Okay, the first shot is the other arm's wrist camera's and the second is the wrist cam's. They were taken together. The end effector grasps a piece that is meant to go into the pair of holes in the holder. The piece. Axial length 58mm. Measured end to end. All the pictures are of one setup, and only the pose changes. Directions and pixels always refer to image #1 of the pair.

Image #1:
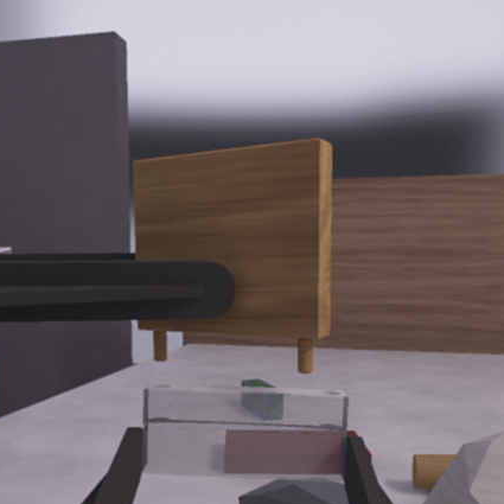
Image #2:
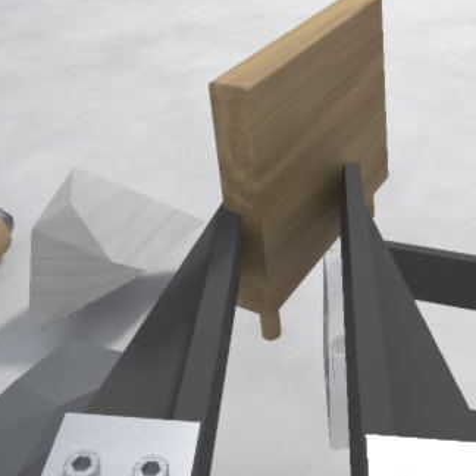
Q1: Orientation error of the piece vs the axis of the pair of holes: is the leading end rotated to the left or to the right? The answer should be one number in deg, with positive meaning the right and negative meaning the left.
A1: 2

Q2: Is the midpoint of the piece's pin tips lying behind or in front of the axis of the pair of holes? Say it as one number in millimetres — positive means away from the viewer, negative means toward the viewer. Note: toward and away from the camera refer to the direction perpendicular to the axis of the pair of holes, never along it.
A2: 3.7

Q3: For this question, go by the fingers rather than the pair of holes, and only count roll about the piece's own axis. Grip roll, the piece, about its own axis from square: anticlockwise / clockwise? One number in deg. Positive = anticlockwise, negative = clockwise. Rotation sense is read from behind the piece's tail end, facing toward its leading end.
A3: -28

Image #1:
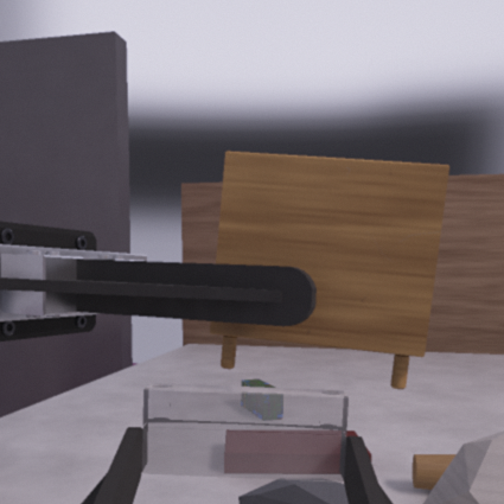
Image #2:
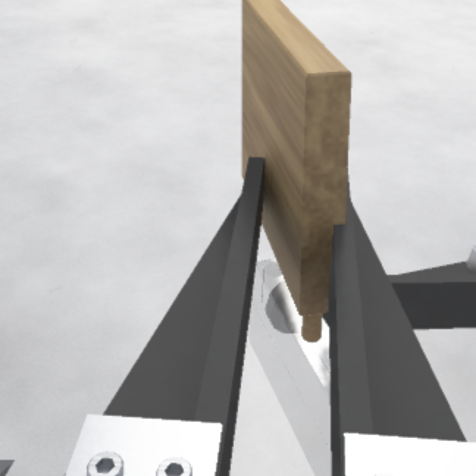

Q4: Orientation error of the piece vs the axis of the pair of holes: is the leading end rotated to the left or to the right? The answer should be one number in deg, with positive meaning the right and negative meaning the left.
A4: -3

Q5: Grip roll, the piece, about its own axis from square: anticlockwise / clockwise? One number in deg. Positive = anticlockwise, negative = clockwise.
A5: 17

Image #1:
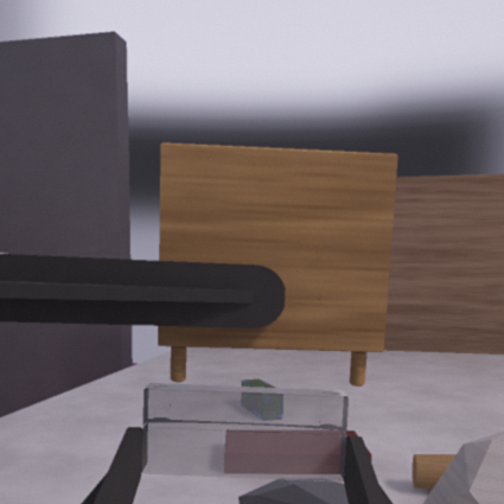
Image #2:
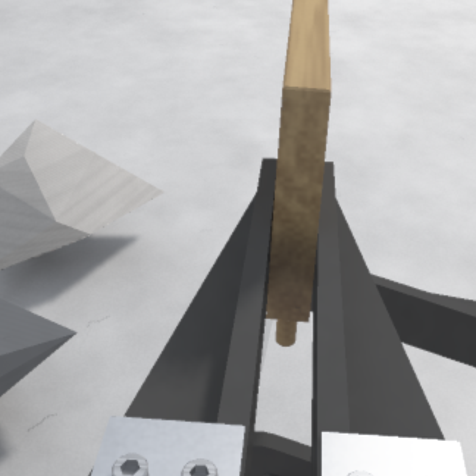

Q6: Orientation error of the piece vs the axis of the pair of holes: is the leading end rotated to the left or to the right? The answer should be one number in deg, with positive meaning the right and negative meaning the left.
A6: 0

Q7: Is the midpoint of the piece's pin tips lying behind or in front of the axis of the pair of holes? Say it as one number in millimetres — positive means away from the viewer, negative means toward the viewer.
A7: -9.0

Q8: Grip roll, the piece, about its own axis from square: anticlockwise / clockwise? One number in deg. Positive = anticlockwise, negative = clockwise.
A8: 0

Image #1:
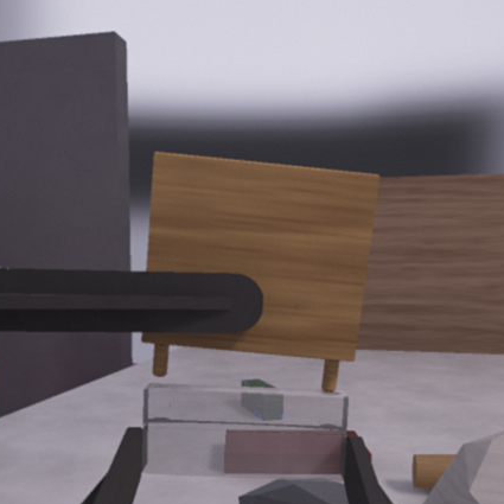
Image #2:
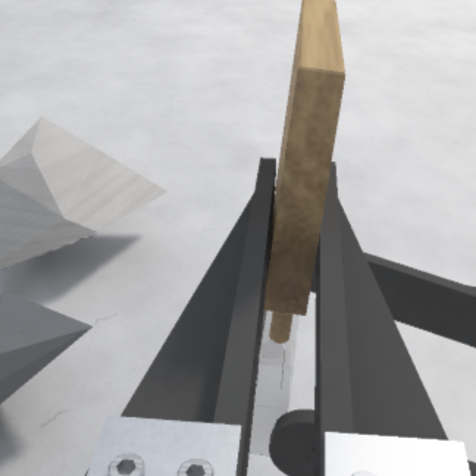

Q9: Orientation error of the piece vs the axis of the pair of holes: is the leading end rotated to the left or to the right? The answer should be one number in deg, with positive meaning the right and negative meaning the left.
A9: -4

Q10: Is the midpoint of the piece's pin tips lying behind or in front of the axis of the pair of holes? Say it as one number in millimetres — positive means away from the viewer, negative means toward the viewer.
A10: 0.0

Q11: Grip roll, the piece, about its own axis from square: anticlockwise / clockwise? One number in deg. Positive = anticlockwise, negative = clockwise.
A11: 0

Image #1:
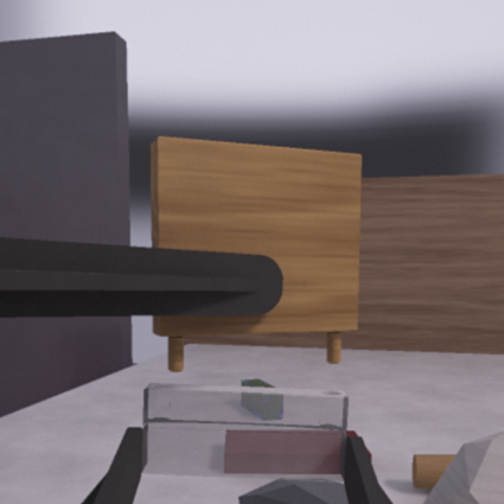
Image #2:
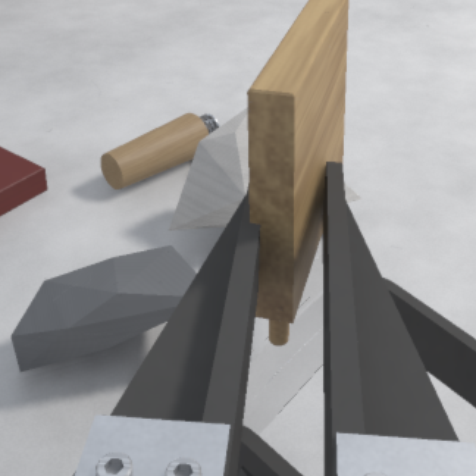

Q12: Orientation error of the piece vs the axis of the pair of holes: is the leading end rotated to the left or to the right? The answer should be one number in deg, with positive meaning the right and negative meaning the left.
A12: 2

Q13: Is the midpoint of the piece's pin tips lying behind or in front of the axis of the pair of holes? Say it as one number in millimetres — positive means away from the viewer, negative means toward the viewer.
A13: 0.0

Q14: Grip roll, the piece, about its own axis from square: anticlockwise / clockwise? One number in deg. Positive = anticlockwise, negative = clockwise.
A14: -11

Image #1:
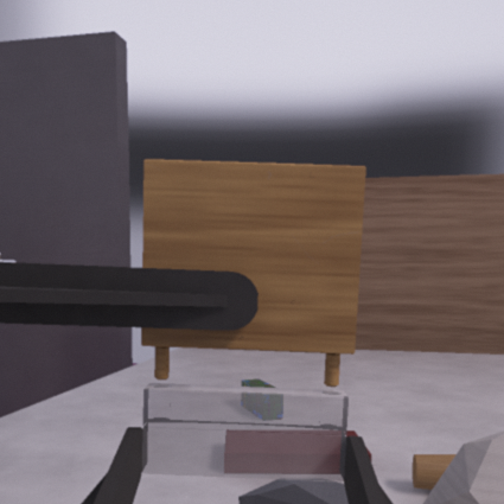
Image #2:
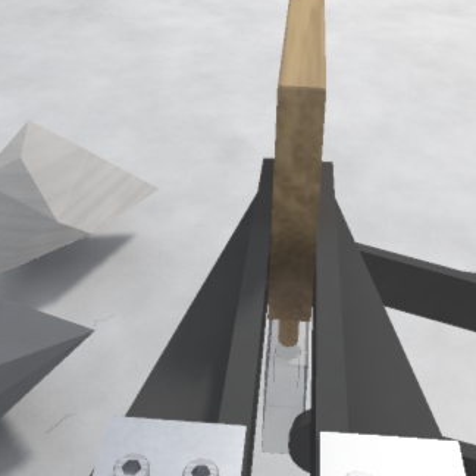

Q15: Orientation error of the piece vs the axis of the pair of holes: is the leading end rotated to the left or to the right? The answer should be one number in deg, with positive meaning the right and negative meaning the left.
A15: 0

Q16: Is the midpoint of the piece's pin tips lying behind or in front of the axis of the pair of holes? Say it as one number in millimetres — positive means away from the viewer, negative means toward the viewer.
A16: 0.0

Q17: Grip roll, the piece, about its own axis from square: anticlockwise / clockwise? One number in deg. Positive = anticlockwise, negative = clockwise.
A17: 0
